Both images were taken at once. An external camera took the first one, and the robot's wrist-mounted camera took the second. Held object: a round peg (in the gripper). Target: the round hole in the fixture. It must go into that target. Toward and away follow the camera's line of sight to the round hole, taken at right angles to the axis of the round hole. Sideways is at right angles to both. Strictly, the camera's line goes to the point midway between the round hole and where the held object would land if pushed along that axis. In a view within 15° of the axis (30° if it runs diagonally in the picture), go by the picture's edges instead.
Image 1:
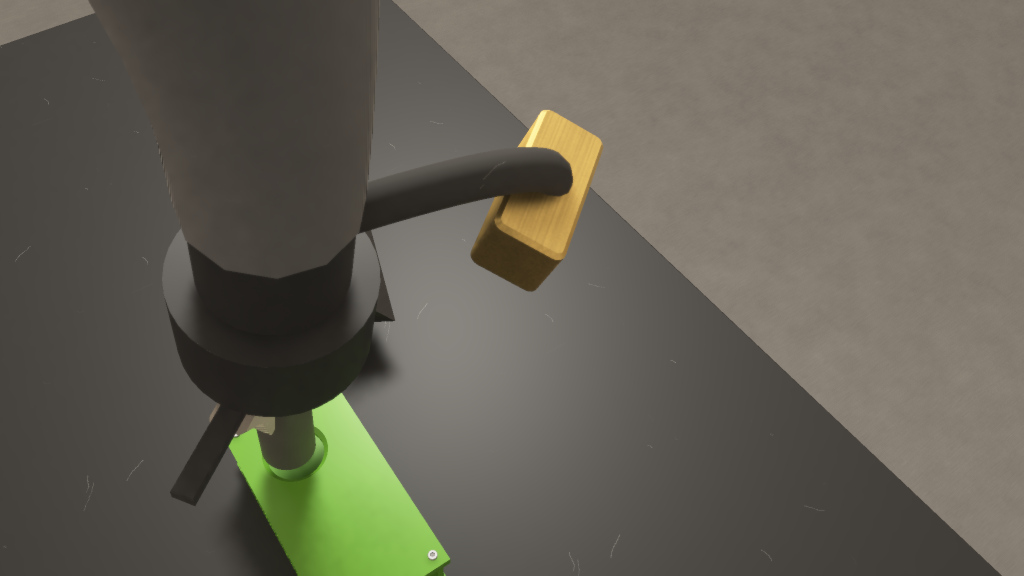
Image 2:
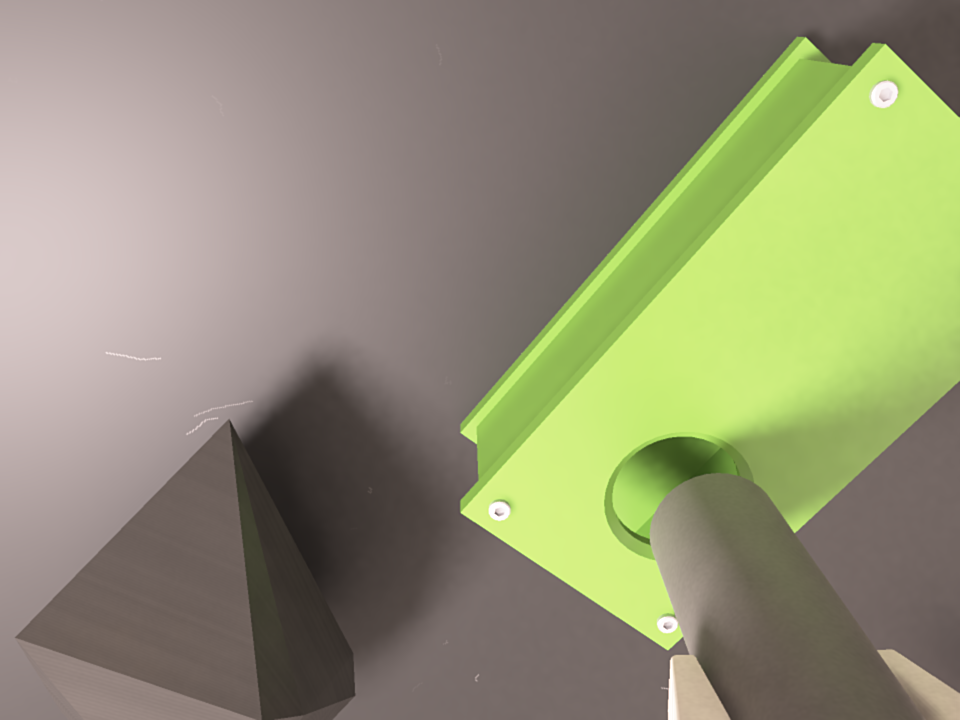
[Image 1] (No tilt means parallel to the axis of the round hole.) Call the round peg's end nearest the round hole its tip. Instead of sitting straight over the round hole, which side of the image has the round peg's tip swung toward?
Left
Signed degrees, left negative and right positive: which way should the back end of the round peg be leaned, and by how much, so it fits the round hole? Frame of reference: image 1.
-5°
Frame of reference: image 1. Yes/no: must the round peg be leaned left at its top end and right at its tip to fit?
yes
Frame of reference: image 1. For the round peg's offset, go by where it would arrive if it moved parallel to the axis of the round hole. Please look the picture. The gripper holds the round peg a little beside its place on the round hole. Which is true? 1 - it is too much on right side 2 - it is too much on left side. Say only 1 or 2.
2
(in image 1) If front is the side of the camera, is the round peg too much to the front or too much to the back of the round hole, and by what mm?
Too much to the front, 3.0 mm.
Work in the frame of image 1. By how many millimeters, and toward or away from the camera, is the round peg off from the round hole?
3.0 mm toward the camera.
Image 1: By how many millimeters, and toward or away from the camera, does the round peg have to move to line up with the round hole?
3.0 mm away from the camera.
